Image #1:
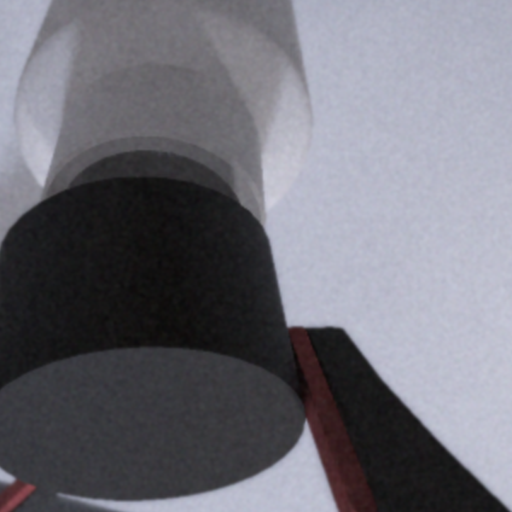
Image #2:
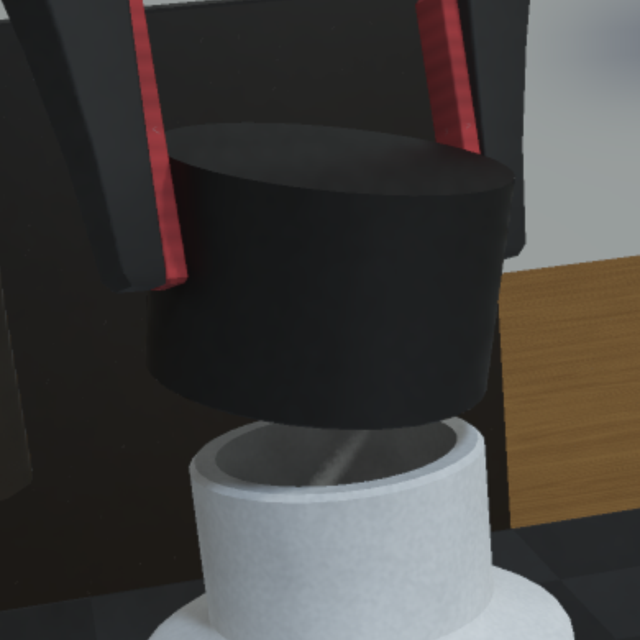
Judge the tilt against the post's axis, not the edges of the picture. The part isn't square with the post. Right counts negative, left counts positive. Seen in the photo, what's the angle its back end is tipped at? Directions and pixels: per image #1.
-7°
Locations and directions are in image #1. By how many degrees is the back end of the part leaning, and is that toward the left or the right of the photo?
7°, toward the right.
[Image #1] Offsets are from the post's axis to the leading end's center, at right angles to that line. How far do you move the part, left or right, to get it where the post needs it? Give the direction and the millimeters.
1.6 mm right
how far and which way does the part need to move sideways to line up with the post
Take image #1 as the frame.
1.6 mm right
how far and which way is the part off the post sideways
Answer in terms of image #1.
1.6 mm left
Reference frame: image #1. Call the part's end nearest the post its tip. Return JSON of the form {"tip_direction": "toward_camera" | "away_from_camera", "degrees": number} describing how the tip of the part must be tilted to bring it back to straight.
{"tip_direction": "away_from_camera", "degrees": 8}
